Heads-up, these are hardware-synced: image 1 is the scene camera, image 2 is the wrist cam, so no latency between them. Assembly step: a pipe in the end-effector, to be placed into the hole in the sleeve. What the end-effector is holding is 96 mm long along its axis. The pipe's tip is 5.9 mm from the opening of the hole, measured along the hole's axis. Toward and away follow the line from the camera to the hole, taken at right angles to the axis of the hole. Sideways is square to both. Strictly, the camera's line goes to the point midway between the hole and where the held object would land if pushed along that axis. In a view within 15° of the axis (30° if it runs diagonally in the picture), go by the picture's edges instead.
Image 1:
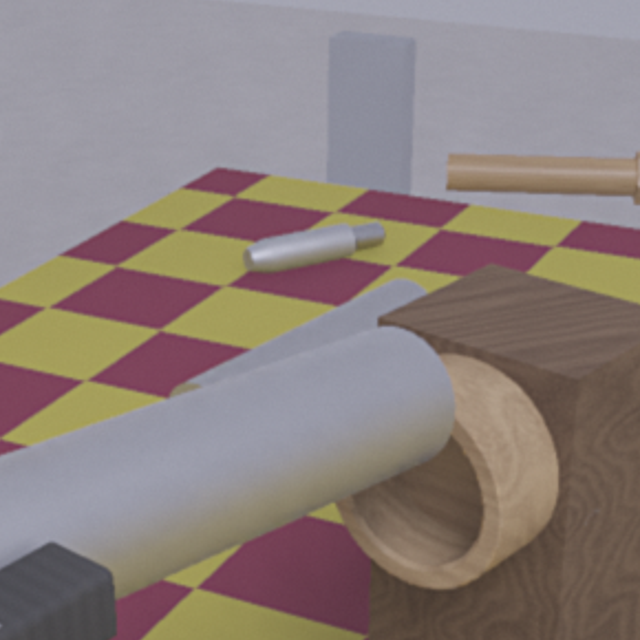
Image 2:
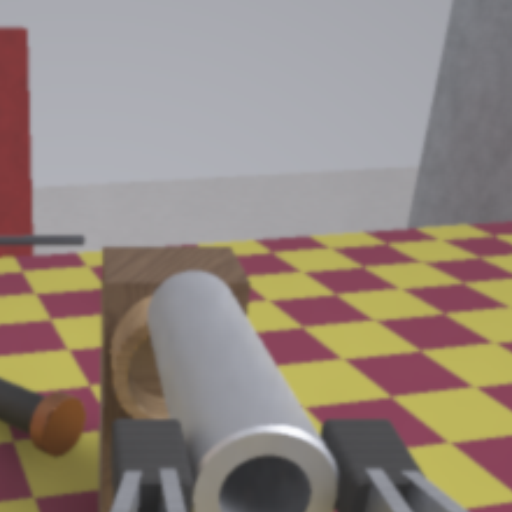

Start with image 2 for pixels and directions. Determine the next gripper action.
Tilt the pipe's tail end 4.8 degrees further from the camera, pivoting on its leading end. Shift the pipe 7.1 mm to the left and 18.0 mm further from the camera. Then push it straight in.
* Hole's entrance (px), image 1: (409, 489)
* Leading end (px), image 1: (396, 396)
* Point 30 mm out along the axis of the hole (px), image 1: (290, 559)
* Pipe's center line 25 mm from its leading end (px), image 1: (292, 437)
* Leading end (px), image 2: (191, 315)
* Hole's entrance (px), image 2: (179, 375)
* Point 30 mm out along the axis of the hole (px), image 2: (192, 428)
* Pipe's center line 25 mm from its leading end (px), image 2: (204, 346)
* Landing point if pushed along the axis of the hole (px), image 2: (188, 306)
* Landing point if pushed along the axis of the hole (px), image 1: (419, 384)
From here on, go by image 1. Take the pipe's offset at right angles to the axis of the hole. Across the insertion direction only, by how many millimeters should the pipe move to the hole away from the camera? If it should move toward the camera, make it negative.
+13.4 mm
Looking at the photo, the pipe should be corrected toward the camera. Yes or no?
No
